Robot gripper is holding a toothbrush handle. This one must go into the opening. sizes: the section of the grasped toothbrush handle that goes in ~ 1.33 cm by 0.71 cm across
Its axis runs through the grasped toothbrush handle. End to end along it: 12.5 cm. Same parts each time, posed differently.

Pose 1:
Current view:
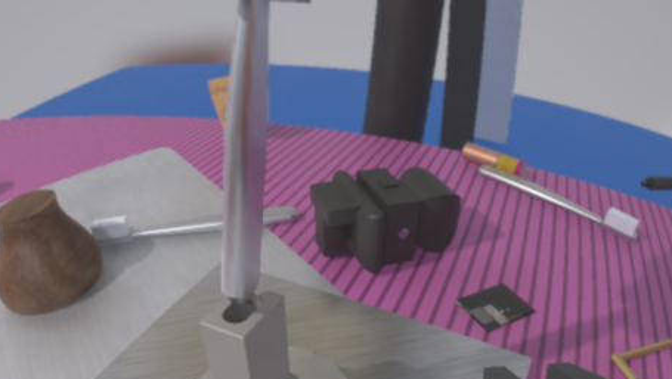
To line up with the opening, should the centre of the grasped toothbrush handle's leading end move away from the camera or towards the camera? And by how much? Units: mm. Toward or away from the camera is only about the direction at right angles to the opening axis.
0.1 mm towards
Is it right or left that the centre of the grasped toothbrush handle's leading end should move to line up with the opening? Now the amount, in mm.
0.1 mm right

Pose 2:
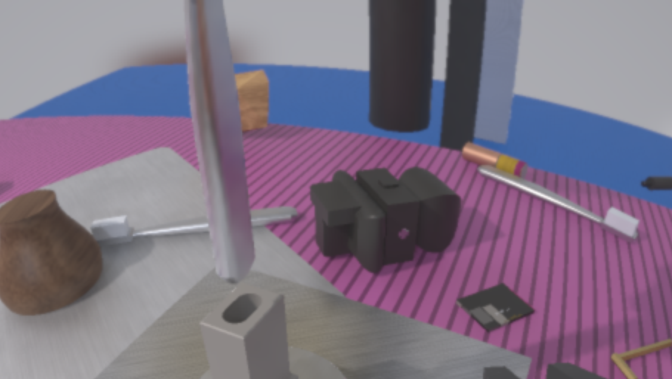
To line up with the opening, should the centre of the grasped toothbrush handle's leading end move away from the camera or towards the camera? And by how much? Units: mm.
0.0 mm
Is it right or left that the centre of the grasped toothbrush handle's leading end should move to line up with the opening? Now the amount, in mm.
0.0 mm

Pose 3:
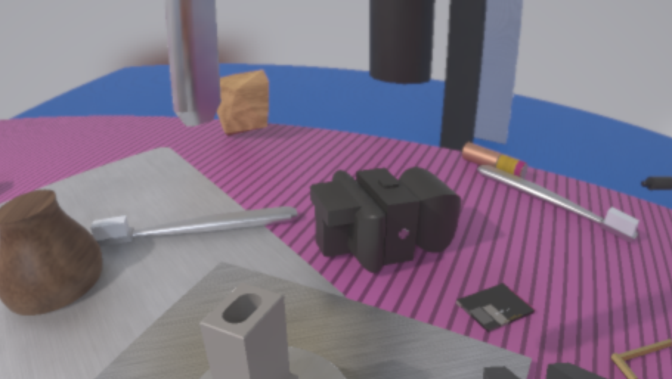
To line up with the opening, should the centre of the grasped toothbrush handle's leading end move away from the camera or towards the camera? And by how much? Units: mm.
3.4 mm towards
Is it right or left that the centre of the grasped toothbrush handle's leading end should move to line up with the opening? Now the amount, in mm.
4.1 mm right

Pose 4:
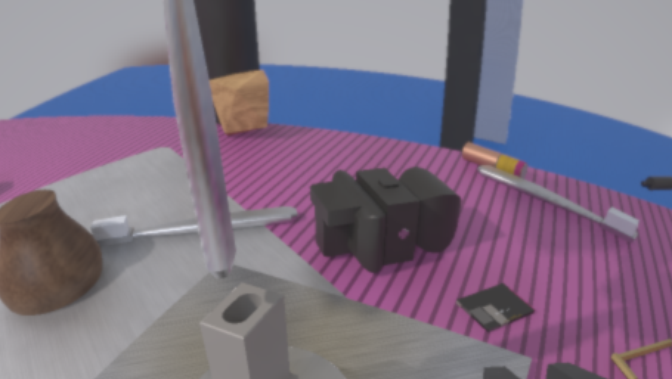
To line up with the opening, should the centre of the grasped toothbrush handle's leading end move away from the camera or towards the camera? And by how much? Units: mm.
2.7 mm towards
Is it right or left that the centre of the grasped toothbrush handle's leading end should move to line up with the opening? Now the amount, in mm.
3.7 mm right

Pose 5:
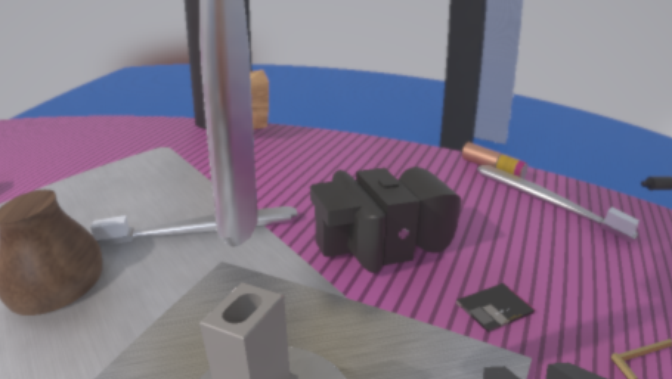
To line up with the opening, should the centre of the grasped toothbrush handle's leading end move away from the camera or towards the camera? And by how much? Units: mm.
1.3 mm towards
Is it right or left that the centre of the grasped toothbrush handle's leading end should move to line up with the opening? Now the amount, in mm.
1.6 mm left

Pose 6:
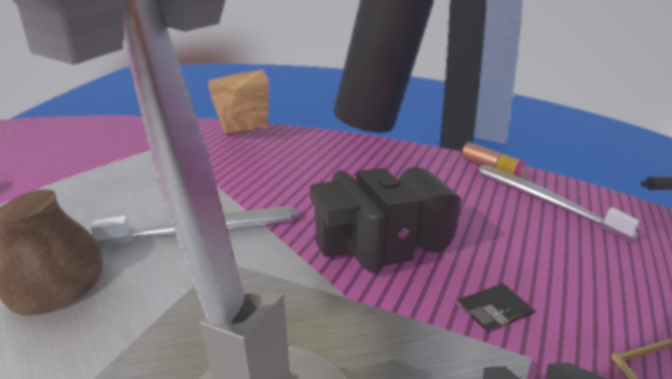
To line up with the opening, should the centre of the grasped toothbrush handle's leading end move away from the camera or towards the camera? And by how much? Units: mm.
6.1 mm away
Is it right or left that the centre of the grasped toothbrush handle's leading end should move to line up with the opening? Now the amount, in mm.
4.2 mm right

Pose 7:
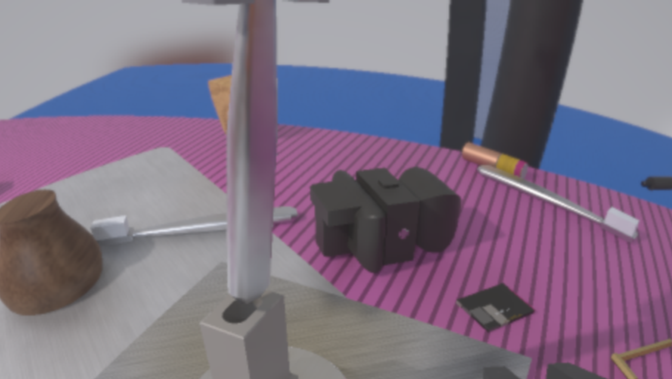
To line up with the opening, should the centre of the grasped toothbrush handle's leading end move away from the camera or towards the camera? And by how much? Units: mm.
0.8 mm towards
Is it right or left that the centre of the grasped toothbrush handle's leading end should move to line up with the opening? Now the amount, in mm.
2.4 mm left

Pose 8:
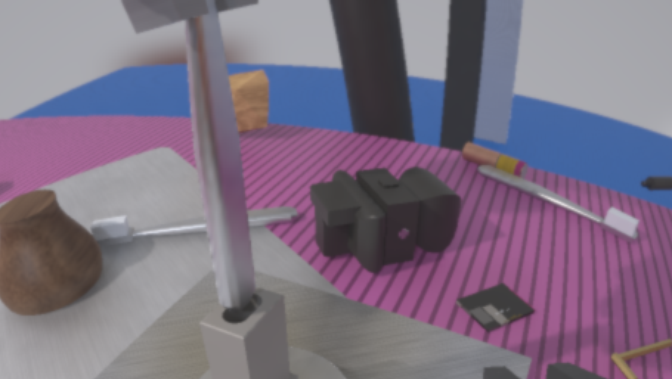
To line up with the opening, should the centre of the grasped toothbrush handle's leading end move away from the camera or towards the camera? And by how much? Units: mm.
1.7 mm towards
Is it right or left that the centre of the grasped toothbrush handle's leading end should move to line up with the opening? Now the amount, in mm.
0.7 mm right
